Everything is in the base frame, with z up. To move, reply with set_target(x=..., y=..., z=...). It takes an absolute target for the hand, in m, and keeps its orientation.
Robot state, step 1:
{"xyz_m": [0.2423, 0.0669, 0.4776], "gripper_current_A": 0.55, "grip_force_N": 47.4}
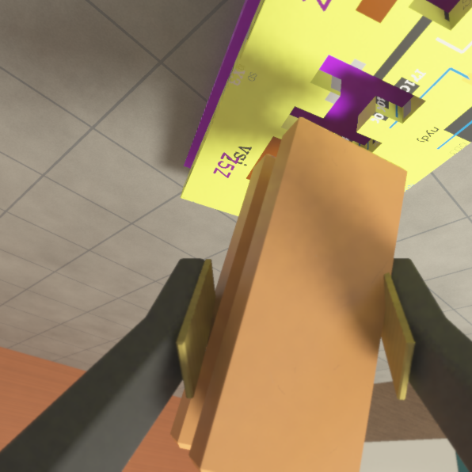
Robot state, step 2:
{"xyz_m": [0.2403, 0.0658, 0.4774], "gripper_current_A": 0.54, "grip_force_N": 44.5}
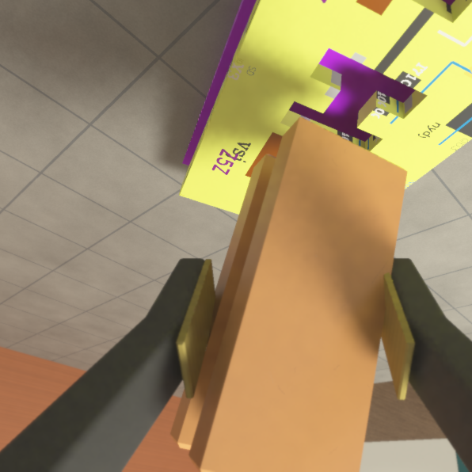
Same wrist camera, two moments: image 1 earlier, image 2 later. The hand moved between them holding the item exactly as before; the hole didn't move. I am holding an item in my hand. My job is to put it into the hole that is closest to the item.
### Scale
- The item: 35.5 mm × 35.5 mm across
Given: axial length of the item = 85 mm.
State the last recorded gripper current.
0.54 A
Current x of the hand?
0.2403 m
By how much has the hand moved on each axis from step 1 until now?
[-0.0020, -0.0011, -0.0002]
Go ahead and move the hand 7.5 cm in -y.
set_target(x=0.2403, y=-0.0092, z=0.4774)
